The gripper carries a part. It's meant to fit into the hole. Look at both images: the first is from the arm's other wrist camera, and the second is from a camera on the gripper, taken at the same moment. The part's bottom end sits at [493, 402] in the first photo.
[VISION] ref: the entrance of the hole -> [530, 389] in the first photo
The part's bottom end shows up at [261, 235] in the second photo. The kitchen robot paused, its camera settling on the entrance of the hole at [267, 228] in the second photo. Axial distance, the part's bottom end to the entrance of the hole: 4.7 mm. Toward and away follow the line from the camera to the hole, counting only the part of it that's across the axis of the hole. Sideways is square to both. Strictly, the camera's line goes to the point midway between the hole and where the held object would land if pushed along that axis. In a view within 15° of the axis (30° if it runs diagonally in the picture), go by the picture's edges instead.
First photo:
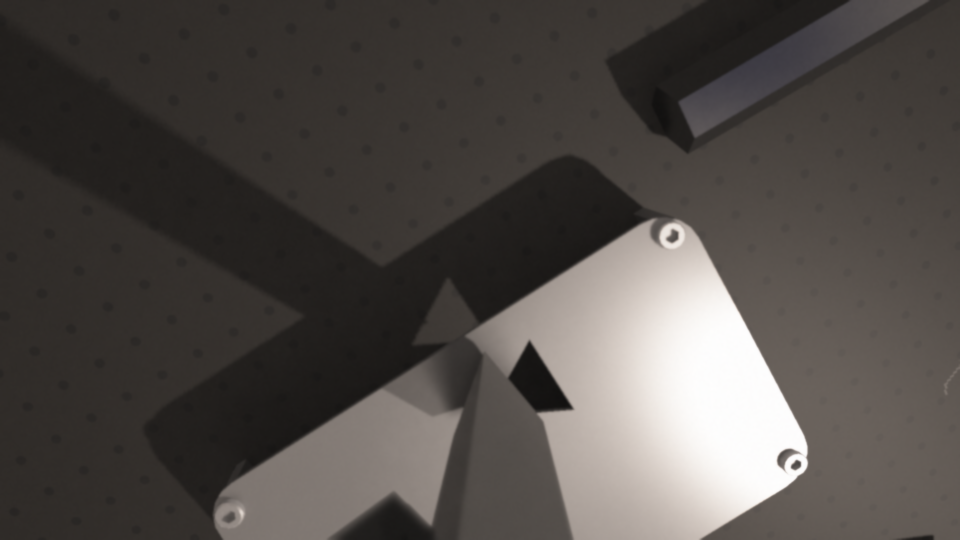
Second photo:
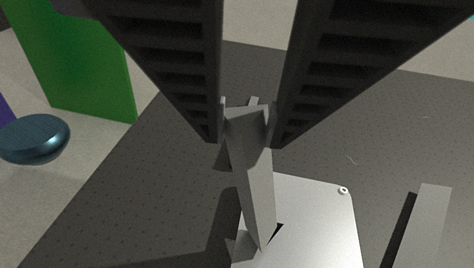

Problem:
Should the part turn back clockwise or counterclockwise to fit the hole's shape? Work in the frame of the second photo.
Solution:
clockwise
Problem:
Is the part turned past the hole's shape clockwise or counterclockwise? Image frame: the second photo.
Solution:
counterclockwise
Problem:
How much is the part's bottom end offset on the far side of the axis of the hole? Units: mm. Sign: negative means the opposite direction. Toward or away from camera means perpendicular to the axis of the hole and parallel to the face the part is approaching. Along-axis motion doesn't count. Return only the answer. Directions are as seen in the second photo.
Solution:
-8.7
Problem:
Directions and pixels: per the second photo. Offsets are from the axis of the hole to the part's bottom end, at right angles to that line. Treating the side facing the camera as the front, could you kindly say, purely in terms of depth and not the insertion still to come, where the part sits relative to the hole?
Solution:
In front of it
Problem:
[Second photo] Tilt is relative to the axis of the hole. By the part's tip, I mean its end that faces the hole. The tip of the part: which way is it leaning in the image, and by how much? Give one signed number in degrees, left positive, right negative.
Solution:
-13°
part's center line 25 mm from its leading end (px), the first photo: [492, 438]
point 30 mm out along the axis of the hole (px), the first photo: [562, 456]
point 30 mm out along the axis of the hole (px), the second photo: [276, 203]
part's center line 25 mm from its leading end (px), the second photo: [257, 213]
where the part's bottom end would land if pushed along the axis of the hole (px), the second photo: [260, 238]
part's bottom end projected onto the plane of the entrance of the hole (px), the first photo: [490, 393]
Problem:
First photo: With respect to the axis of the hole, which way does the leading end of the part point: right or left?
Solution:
right
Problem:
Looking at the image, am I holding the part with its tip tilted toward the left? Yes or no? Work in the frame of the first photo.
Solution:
No
